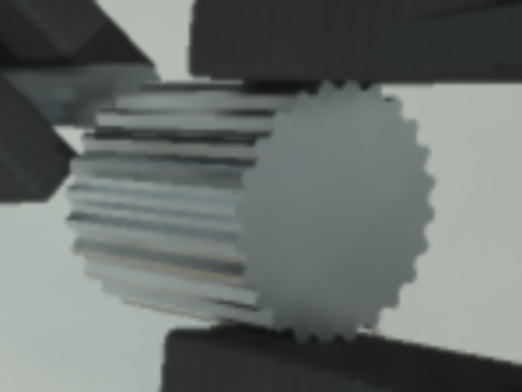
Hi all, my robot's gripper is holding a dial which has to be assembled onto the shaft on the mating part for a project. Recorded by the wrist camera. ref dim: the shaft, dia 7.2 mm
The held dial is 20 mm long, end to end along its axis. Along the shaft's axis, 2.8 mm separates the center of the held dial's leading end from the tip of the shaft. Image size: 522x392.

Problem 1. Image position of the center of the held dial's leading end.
(157, 195)

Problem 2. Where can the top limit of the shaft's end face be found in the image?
(141, 63)

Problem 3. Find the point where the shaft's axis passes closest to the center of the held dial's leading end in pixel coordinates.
(159, 97)

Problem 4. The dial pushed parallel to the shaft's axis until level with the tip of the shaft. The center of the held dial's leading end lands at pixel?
(136, 193)

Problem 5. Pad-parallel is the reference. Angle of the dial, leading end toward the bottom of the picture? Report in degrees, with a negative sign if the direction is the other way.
0

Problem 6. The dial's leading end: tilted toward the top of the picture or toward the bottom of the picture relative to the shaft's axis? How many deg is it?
0°

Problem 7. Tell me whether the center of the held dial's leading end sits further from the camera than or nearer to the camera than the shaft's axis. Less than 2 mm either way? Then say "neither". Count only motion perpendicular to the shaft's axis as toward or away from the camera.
neither

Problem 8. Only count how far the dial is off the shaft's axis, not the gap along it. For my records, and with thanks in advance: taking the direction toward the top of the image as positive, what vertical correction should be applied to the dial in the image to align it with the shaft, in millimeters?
+10.3 mm

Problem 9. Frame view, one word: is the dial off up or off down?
down
